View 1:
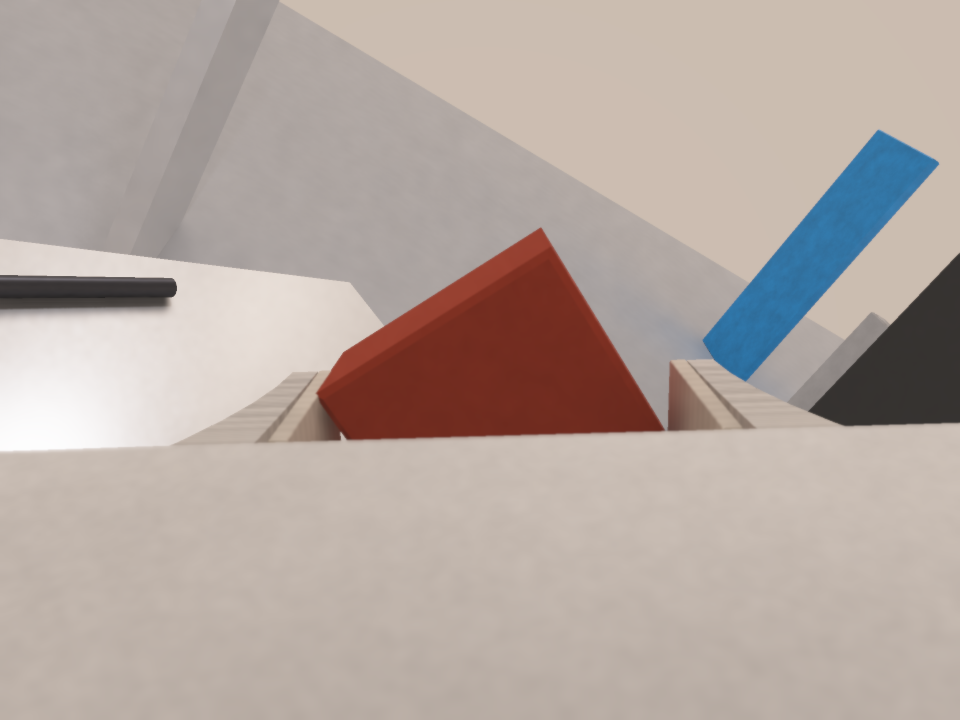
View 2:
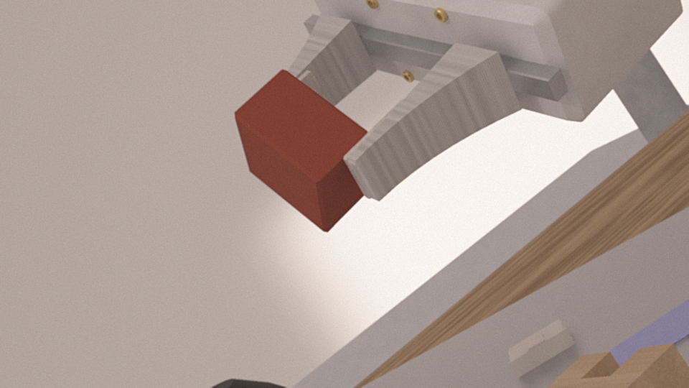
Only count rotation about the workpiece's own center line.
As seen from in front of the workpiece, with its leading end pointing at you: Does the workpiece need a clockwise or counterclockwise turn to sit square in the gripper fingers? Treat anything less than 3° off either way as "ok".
Counterclockwise

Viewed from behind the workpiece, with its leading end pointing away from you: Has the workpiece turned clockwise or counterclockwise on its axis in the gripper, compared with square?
Counterclockwise

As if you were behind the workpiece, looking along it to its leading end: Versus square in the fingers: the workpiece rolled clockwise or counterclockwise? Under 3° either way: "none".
Counterclockwise
